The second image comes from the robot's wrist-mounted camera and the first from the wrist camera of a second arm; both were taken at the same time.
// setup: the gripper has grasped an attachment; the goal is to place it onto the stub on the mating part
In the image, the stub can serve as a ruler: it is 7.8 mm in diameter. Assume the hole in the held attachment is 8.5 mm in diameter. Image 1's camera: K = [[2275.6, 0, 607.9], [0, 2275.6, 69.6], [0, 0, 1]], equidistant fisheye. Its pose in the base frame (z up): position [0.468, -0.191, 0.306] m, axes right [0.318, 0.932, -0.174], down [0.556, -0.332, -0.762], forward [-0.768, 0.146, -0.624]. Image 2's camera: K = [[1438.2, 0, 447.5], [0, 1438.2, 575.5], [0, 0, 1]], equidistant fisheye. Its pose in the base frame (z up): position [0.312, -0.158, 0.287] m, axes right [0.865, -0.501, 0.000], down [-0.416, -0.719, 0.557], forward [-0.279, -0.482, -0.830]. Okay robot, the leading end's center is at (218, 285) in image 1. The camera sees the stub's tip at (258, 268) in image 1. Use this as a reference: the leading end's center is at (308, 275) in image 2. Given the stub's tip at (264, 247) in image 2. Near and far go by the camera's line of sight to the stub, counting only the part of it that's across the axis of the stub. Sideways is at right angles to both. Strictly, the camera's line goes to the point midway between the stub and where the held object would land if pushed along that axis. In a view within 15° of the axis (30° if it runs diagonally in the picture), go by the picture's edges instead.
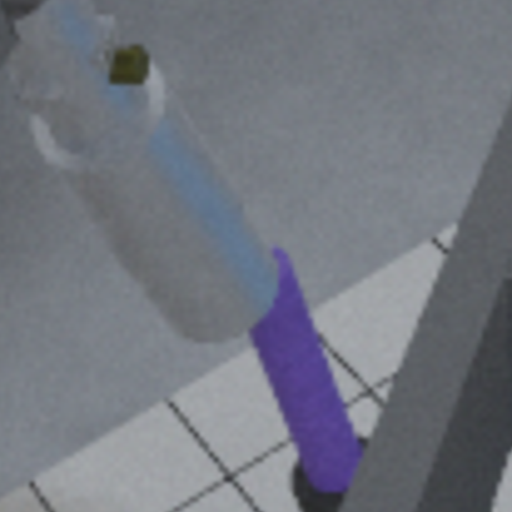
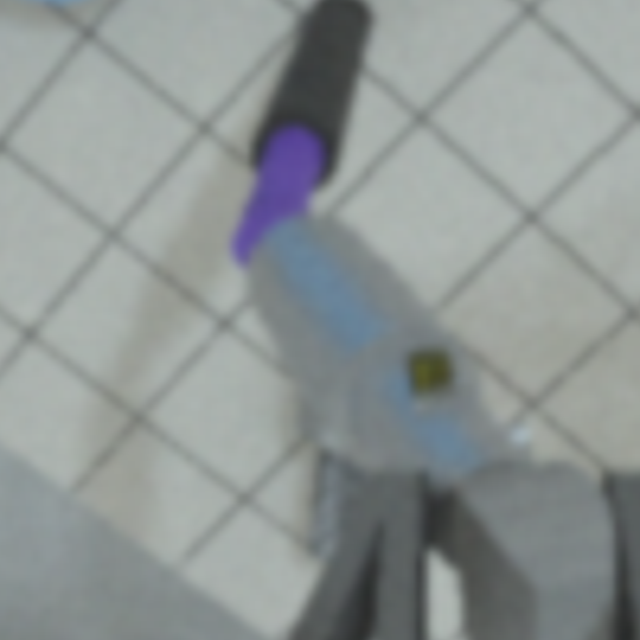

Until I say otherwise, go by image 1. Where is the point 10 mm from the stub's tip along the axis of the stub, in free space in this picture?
(234, 207)
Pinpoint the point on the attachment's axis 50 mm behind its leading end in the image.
(63, 58)
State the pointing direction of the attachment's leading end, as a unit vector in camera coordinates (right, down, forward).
[0.16, 0.52, 0.84]
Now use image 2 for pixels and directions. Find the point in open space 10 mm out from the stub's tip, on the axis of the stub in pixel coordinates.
(253, 279)
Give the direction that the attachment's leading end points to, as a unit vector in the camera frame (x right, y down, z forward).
[-0.31, -0.48, 0.82]
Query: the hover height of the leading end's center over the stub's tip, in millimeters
2.4 mm
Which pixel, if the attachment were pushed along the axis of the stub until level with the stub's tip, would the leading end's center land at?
(310, 267)
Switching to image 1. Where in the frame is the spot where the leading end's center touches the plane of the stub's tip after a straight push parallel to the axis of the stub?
(224, 300)
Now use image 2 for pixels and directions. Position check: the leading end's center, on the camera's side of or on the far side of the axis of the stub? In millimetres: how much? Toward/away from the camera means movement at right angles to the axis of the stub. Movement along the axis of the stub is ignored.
far side, 0.9 mm
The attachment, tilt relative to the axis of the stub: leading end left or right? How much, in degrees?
left, 16°
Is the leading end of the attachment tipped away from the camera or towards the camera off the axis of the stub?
away
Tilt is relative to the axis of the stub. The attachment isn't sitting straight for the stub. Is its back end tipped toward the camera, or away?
Toward
